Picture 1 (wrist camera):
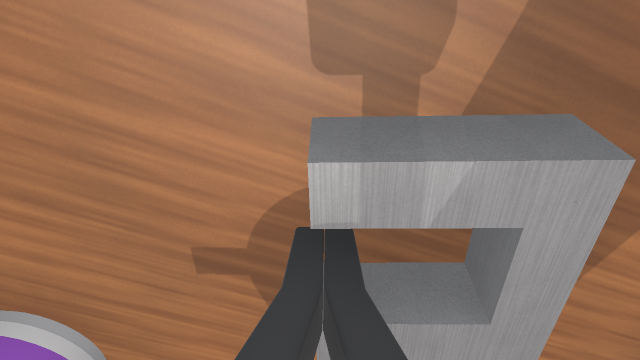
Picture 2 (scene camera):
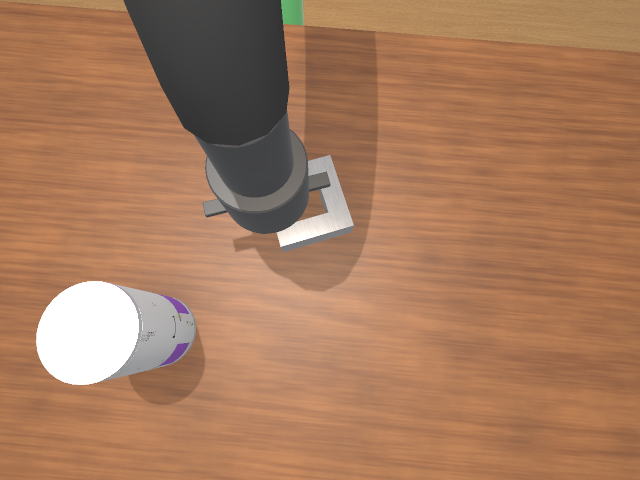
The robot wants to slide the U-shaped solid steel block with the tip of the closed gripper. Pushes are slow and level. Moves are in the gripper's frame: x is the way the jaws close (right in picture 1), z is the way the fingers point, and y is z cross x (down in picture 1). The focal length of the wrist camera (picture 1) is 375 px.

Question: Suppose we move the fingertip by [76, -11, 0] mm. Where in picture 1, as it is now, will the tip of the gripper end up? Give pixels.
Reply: [568, 230]

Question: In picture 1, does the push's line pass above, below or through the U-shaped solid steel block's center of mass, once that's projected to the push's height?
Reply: Through it

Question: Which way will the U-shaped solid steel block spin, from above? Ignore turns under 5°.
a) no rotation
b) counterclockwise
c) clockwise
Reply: a

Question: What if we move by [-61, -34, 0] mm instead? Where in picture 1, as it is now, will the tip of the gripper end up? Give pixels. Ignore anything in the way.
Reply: [107, 156]

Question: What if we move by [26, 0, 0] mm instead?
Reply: [402, 252]

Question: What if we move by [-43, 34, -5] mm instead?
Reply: [205, 326]
